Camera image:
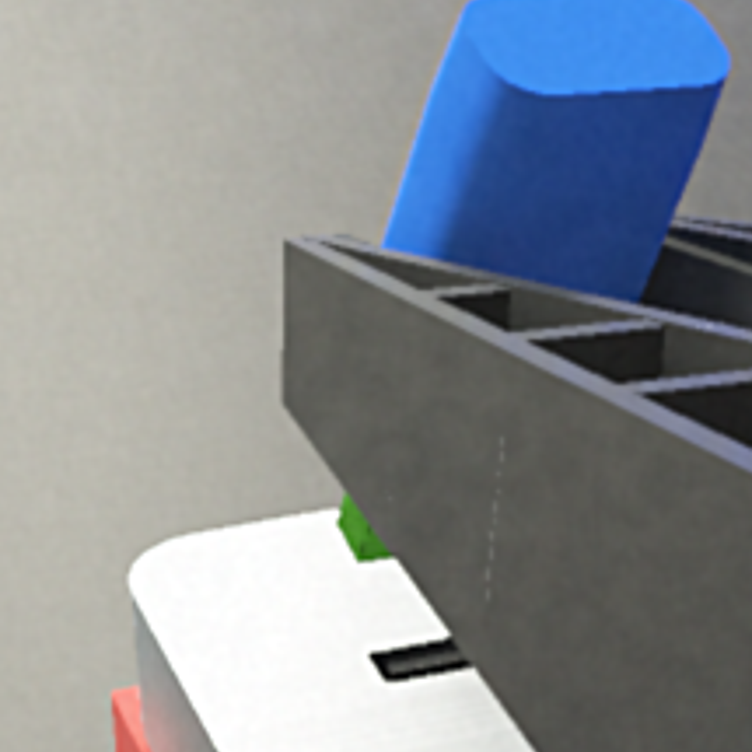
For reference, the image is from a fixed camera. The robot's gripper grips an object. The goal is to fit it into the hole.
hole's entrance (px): (451, 654)
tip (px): (414, 535)
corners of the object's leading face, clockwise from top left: (332, 523), (472, 505), (496, 547), (355, 567)
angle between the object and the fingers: 61°
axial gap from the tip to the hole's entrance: 11.0 mm
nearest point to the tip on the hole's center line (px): (453, 527)
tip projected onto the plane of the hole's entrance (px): (414, 663)
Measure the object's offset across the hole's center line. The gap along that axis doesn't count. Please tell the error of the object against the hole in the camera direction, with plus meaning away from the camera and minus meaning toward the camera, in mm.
-1.3 mm
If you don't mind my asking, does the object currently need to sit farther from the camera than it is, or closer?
farther
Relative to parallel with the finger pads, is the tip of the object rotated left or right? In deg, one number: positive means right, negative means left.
0
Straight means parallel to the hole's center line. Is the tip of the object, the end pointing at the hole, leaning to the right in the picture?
No
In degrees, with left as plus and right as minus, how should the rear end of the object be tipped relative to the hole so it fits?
+15°
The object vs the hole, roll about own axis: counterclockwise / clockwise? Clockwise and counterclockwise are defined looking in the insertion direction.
counterclockwise
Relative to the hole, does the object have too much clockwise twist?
No.
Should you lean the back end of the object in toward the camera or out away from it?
away
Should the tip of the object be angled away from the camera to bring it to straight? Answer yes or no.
no
